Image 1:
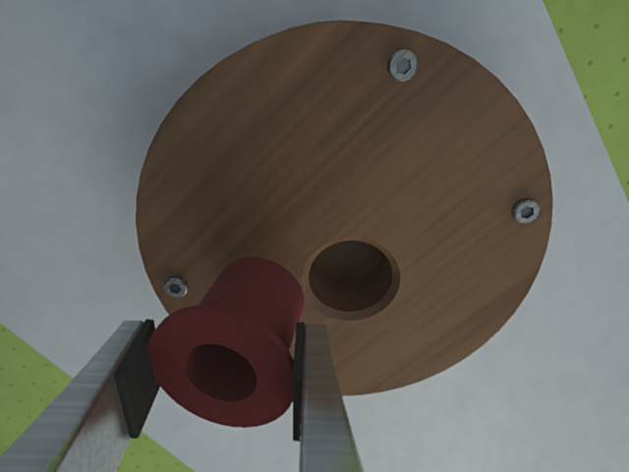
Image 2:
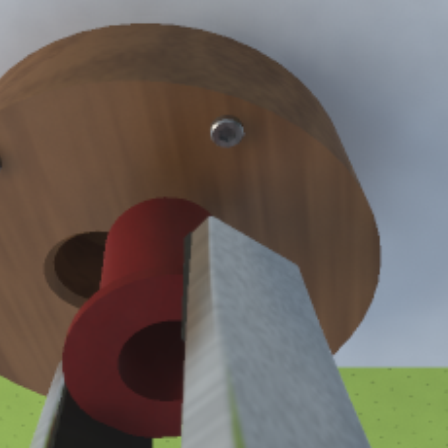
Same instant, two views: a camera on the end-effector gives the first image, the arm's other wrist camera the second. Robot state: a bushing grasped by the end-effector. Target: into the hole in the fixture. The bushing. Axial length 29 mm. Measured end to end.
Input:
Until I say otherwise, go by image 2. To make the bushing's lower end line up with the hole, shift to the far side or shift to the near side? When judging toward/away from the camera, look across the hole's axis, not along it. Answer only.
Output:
Far side
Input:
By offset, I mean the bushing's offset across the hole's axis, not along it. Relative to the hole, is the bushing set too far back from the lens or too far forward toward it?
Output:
Too far forward toward the lens, 22.0 mm.
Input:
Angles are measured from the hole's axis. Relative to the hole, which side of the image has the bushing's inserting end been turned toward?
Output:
Left
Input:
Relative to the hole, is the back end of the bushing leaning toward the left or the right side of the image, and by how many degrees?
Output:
Toward the right side, 4 degrees
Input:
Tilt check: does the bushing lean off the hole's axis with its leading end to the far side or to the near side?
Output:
Far side
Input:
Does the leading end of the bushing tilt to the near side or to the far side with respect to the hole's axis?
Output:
Far side
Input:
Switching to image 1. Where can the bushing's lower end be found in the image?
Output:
(260, 296)
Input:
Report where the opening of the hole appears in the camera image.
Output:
(350, 281)
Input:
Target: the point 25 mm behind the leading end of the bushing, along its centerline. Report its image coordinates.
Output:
(226, 361)
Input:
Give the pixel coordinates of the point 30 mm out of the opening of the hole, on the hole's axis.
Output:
(359, 351)
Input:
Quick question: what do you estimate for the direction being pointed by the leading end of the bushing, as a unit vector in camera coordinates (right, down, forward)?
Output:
[0.19, -0.46, 0.87]
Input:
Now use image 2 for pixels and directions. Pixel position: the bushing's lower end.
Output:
(165, 248)
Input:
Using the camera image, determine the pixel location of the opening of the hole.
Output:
(103, 274)
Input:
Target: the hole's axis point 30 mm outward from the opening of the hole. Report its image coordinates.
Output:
(78, 397)
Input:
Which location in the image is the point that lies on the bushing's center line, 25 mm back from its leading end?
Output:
(170, 343)
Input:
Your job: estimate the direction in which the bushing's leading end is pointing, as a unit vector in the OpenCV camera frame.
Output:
[-0.09, -0.35, 0.93]
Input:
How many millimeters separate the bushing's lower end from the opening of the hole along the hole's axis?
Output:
10.3 mm
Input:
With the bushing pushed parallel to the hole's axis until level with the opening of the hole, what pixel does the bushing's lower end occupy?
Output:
(167, 214)
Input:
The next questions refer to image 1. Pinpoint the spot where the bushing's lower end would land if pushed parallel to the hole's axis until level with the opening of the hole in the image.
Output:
(264, 275)
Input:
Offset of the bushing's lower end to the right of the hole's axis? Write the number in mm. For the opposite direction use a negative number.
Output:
-25.6
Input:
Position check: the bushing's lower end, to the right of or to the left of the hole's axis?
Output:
Left
